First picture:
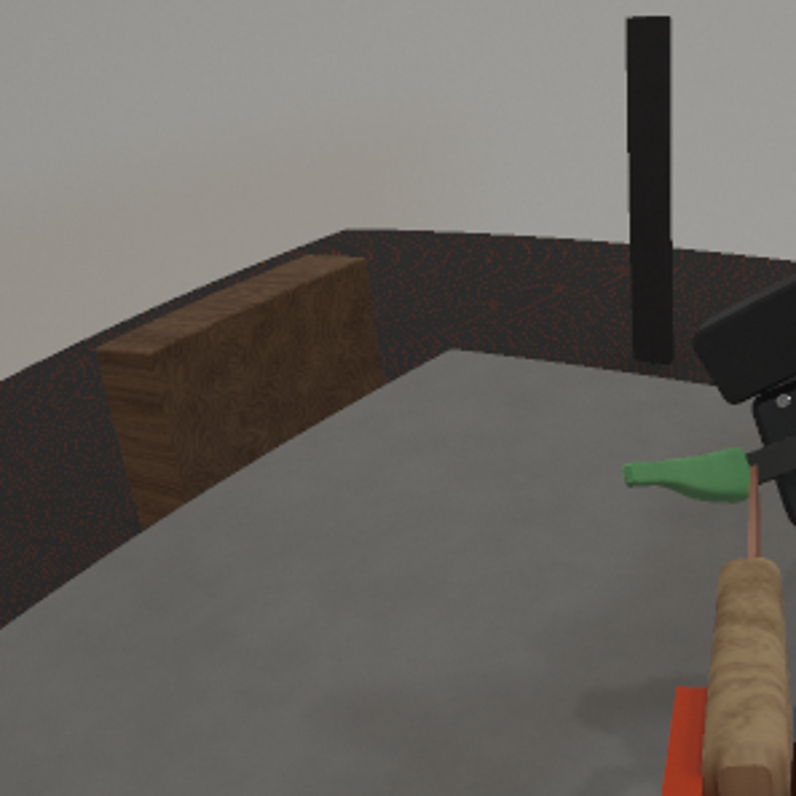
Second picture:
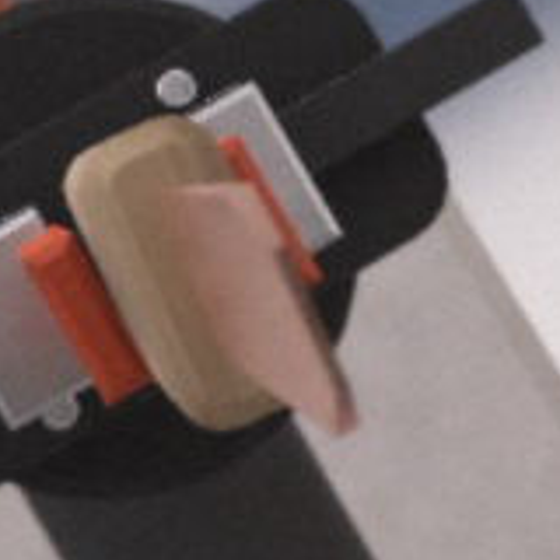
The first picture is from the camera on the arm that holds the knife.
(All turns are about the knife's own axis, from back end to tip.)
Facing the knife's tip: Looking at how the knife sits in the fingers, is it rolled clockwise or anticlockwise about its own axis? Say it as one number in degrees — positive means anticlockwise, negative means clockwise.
-6
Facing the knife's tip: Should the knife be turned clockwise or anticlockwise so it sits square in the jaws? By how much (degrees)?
Anticlockwise, 6°
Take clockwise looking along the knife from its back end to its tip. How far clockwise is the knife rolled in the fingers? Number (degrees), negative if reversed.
-6
